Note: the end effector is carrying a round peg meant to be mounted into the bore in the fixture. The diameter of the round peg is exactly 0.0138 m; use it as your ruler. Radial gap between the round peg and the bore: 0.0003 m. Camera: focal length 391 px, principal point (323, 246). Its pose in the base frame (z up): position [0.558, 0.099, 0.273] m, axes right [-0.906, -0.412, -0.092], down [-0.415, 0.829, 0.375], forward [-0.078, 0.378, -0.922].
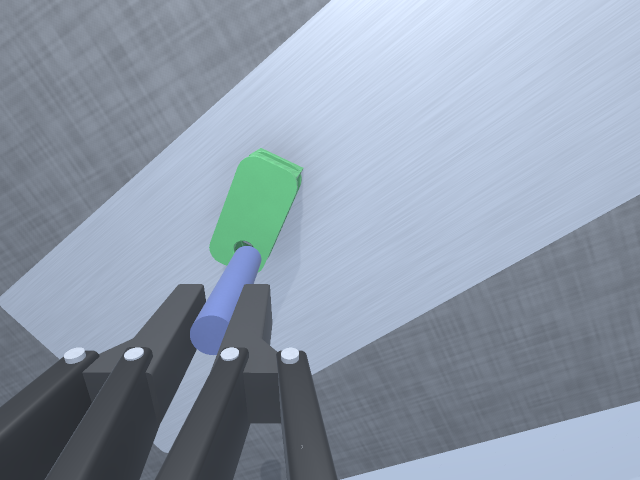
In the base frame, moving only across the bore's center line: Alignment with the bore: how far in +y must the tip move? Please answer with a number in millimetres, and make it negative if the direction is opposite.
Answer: +31.0
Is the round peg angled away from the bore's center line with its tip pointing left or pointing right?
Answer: left
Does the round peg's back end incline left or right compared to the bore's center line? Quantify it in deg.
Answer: 8 degrees right
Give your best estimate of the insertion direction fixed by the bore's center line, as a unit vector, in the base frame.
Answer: [0.00, 0.00, -1.00]
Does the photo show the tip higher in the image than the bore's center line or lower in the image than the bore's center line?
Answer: higher
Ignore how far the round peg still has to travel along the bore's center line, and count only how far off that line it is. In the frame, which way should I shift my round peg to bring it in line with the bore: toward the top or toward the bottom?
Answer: bottom
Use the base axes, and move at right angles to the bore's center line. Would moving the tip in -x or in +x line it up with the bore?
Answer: +x
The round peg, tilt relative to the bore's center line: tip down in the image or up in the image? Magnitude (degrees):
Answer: 6 degrees down
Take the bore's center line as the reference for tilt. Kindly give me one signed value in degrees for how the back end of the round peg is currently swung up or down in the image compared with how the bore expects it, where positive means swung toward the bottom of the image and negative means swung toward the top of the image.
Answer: -6°
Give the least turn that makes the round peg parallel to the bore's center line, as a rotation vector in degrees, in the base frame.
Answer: [-8, 5, 0]
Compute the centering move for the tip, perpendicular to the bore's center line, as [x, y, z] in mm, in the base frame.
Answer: [10.4, 31.0, 0.0]
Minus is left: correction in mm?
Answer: -22.3 mm
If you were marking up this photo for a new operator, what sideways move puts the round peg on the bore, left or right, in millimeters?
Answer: Left, 22.3 mm
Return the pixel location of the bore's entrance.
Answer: (243, 251)
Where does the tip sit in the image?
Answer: (247, 259)
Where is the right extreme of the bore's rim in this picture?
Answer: (254, 251)
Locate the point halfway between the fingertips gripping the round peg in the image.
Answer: (226, 304)
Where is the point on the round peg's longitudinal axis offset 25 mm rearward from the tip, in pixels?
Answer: (239, 277)
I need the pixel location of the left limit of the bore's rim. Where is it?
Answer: (233, 250)
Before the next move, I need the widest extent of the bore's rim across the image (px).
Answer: 21
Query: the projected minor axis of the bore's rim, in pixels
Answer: 19
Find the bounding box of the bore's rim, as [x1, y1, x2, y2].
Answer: [233, 241, 254, 260]
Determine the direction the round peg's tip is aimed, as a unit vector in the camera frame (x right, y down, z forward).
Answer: [-0.04, -0.28, 0.96]
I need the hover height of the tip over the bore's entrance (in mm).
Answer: 65.3
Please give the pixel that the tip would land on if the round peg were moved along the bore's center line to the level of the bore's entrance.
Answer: (274, 218)
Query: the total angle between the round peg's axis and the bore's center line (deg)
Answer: 10
